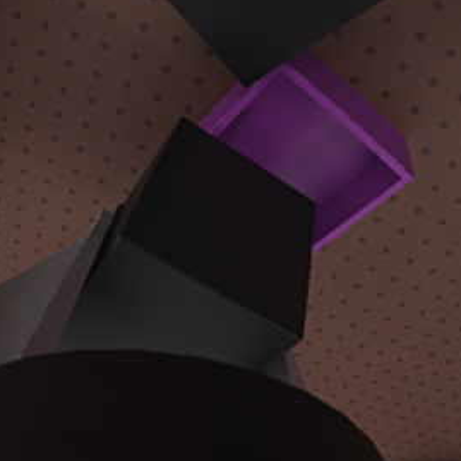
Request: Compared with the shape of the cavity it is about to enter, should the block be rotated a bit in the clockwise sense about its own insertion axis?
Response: Yes
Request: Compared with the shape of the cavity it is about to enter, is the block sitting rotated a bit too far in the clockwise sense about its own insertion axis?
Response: No
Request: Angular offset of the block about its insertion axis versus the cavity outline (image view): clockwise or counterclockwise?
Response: counterclockwise
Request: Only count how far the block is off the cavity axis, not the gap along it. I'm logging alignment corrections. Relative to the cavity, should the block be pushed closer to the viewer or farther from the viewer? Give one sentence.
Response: It should be pushed closer to the viewer.
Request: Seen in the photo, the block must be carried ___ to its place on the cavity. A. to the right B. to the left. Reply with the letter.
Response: A
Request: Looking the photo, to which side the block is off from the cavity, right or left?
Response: Left
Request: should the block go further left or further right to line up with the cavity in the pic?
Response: further right
